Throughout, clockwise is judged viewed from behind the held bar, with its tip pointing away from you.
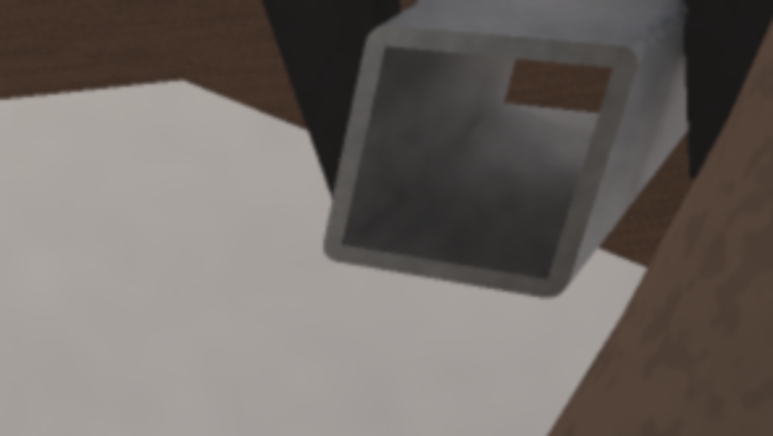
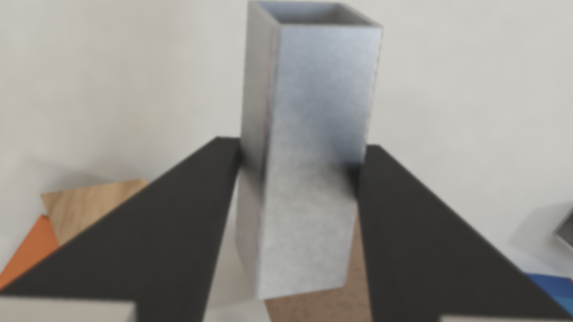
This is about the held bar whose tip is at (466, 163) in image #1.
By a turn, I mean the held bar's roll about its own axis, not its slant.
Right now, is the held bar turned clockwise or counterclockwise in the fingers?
counterclockwise
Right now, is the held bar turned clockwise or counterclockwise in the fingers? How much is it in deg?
counterclockwise, 18.7 degrees
